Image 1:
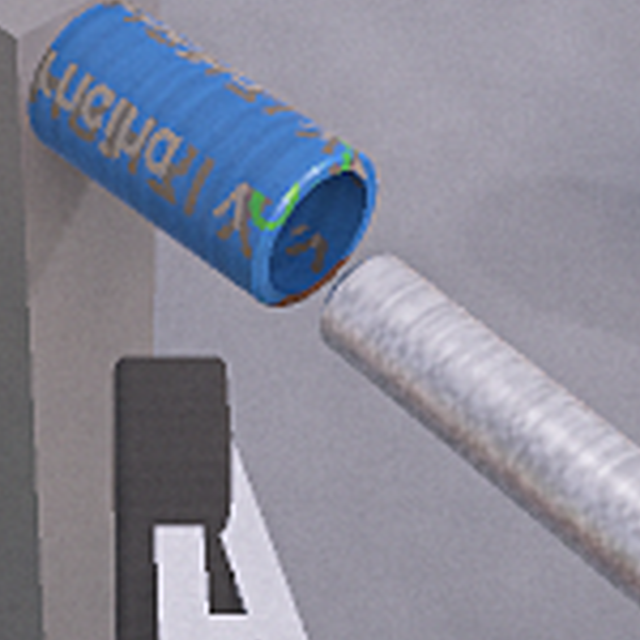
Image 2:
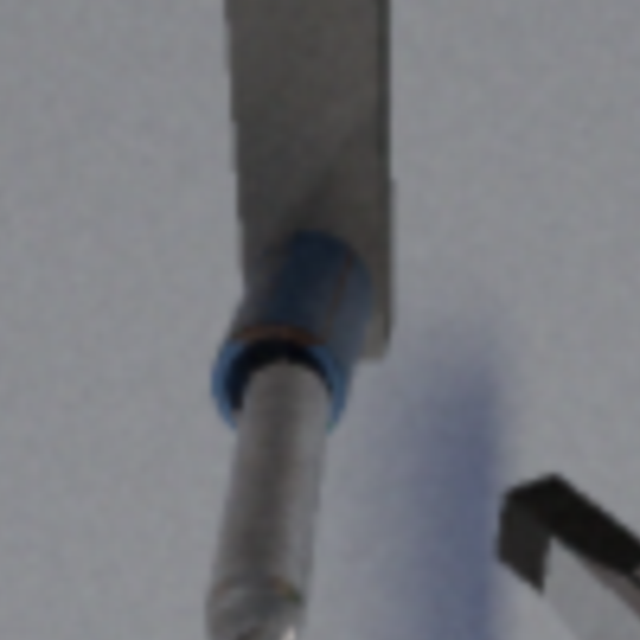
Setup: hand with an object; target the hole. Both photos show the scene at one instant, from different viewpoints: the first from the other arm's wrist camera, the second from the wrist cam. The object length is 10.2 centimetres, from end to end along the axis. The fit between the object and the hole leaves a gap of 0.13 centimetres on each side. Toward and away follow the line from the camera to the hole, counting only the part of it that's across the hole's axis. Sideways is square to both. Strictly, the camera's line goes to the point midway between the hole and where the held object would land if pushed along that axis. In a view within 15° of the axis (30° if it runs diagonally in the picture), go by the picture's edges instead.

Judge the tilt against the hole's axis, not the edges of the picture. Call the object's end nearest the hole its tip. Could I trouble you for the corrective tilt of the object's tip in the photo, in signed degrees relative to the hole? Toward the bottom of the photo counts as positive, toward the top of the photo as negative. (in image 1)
+3°
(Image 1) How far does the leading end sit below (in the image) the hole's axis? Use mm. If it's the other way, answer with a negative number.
2
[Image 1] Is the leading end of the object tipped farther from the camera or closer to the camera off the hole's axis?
farther
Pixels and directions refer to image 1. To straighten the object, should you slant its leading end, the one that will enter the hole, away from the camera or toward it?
toward
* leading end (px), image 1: x=354, y=295
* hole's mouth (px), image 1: x=318, y=233
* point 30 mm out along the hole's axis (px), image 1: x=608, y=434
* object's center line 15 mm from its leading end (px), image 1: x=486, y=403
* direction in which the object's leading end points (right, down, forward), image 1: [-0.61, -0.58, 0.54]
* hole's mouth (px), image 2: x=278, y=389
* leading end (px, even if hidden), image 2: x=287, y=400
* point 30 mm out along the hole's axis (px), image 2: x=233, y=517
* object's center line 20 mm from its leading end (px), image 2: x=274, y=486
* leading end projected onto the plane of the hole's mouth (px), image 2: x=295, y=377
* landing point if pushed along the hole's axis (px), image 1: x=300, y=257
